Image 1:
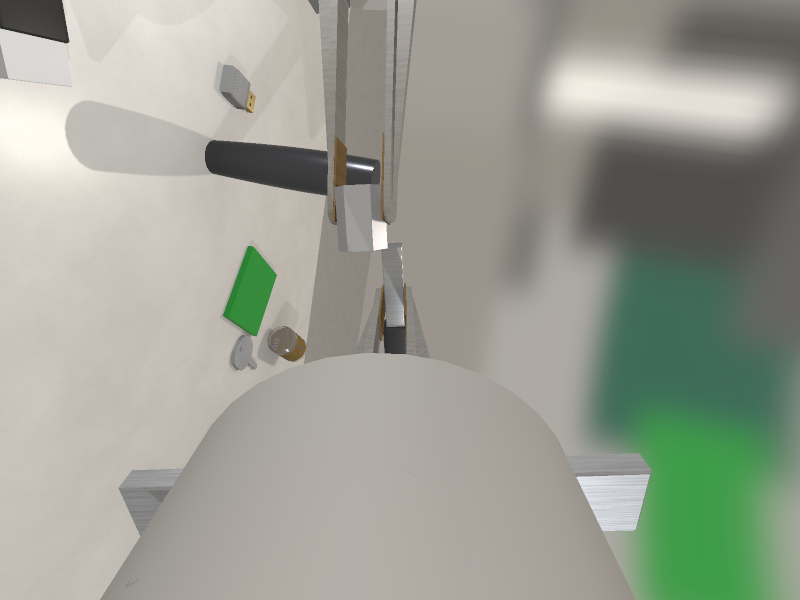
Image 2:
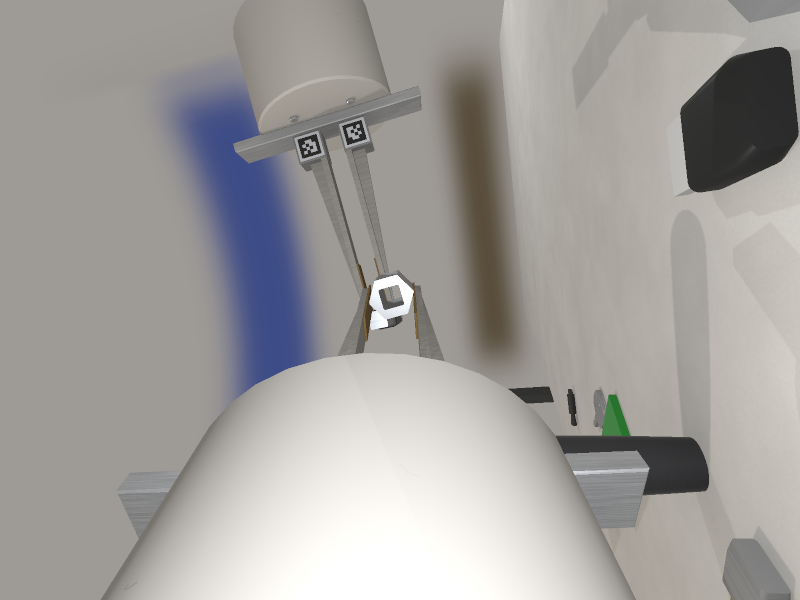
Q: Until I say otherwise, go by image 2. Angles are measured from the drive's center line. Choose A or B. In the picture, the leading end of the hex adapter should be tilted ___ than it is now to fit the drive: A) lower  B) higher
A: A
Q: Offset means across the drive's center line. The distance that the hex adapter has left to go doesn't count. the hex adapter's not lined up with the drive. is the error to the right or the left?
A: to the right
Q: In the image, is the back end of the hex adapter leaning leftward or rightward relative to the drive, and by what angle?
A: Rightward, 2.4°
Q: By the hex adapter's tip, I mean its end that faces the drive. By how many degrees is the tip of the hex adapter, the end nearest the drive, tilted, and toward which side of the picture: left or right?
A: 2.4° to the left
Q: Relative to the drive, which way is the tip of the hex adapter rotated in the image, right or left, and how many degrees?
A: Left, 2.4 degrees
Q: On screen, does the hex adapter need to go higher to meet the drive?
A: No
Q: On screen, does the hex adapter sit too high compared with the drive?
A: Yes
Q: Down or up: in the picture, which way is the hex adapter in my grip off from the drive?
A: up
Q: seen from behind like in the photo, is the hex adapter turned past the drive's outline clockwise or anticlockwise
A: anticlockwise
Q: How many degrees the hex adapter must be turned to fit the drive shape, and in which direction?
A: 3.2° clockwise
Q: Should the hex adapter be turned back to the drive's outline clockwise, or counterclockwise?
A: clockwise
